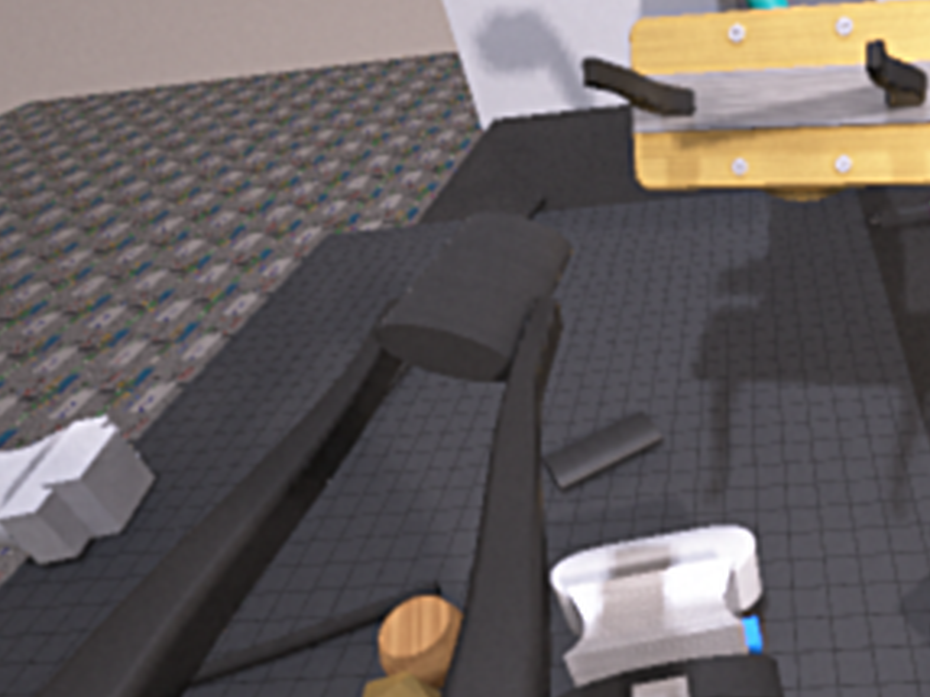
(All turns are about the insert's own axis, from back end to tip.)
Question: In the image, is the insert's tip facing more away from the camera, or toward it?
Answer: away

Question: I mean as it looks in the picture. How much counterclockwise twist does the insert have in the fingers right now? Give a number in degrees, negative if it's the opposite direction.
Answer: -19.1

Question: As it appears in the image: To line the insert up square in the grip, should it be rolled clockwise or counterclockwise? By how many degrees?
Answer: counterclockwise, 19.1 degrees

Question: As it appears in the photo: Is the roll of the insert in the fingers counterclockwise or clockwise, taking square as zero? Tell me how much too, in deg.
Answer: clockwise, 19.1 degrees
